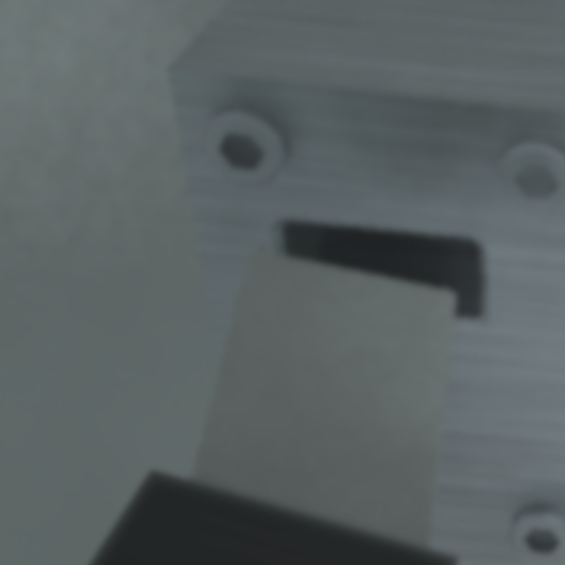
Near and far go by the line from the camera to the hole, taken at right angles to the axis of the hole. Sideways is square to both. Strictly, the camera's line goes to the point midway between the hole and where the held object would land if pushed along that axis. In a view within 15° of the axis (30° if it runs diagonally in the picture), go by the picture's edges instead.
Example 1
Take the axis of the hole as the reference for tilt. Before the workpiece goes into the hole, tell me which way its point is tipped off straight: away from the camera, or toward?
Toward

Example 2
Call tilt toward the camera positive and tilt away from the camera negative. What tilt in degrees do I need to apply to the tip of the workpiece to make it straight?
-5°

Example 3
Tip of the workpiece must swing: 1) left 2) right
2

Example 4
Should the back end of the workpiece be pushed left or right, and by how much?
Left, 10°

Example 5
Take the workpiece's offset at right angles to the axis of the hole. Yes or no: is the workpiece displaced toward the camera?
Yes

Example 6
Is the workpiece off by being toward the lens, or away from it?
Toward the lens, 4.3 mm.

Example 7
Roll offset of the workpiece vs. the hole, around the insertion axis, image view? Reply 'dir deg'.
cw 15
